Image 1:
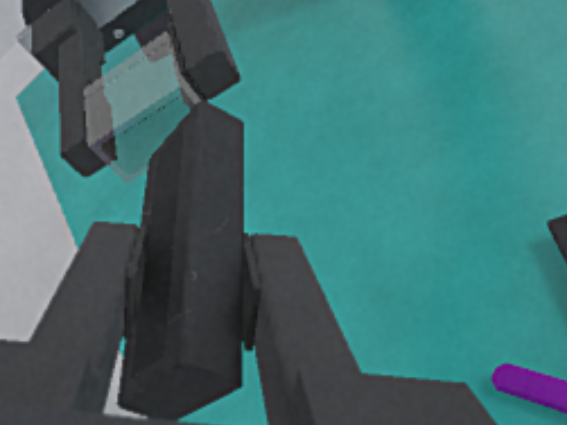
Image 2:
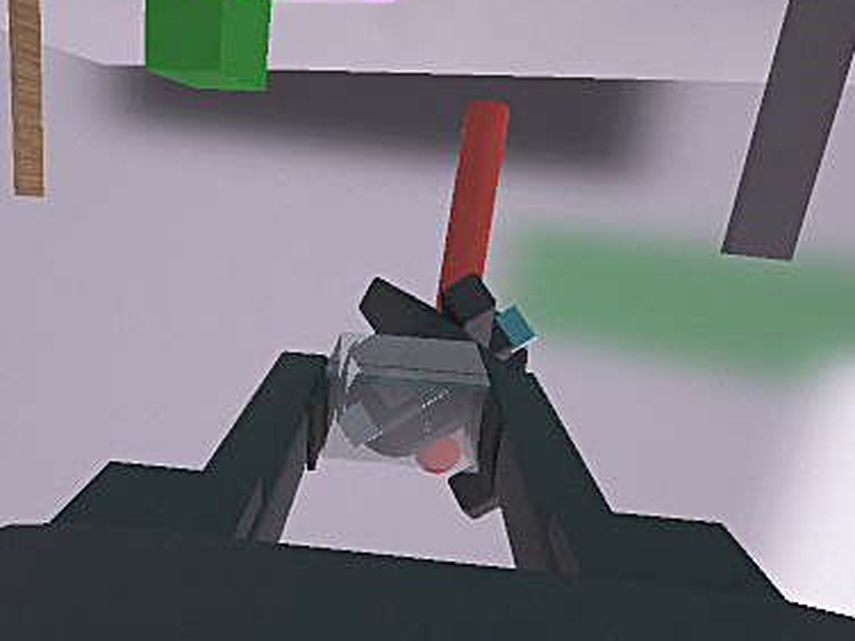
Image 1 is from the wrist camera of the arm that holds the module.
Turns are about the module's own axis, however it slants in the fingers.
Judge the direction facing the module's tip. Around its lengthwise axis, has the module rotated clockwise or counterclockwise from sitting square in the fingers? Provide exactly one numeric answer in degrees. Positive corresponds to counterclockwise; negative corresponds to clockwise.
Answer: 30

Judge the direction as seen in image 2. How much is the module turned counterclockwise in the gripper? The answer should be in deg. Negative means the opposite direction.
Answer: 30

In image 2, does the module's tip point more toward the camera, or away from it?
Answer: toward

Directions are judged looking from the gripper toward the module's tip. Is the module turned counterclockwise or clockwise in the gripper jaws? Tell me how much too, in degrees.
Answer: clockwise, 30°
